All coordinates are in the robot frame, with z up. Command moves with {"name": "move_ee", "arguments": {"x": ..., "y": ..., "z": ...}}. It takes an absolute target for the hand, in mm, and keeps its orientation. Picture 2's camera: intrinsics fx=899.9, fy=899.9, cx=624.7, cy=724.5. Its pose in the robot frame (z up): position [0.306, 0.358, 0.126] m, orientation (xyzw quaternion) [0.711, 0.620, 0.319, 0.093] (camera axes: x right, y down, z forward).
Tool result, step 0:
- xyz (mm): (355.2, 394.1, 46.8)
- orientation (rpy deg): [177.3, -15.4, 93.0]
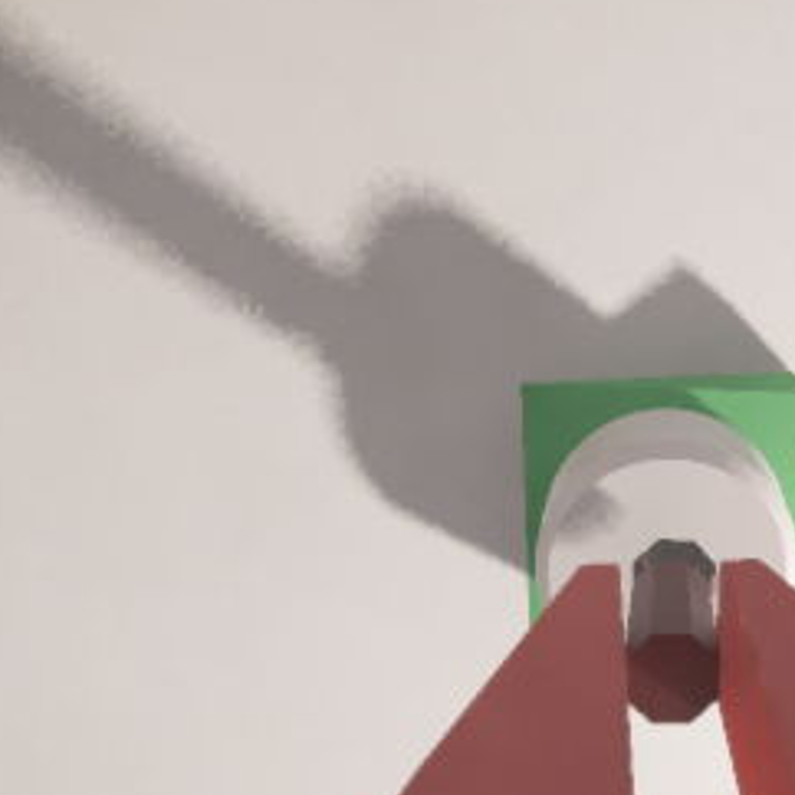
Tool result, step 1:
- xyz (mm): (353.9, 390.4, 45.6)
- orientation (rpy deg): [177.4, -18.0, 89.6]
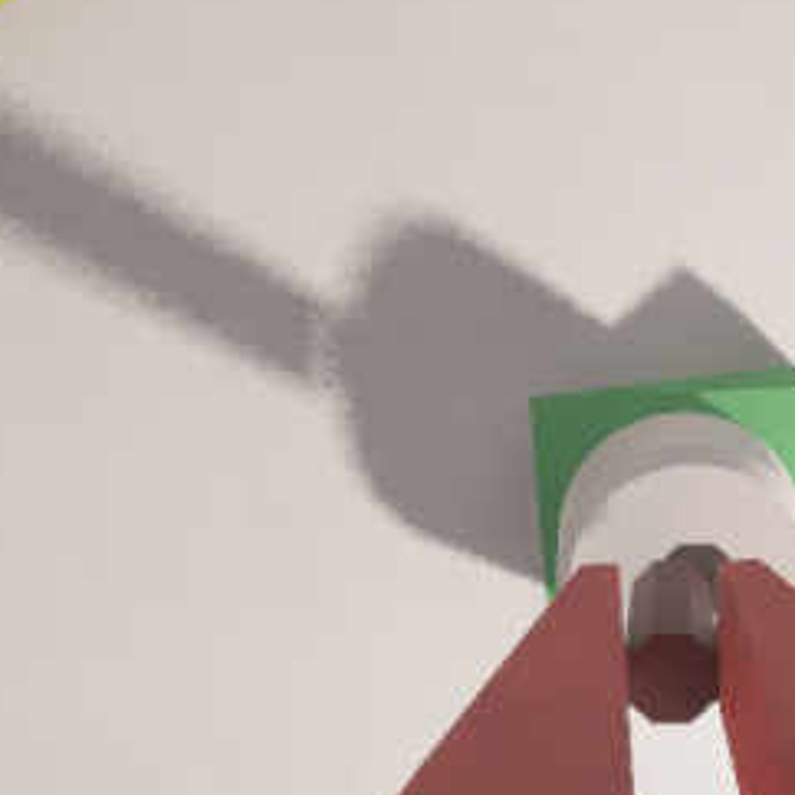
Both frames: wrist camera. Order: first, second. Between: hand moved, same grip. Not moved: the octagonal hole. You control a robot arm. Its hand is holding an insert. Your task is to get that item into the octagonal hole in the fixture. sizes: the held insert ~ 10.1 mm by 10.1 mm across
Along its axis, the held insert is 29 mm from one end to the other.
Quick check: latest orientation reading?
[177.4, -18.0, 89.6]
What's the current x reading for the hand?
353.9
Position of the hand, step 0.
(355.2, 394.1, 46.8)
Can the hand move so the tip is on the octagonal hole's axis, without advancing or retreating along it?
{"name": "move_ee", "arguments": {"x": 354.0, "y": 394.0, "z": 46.8}}
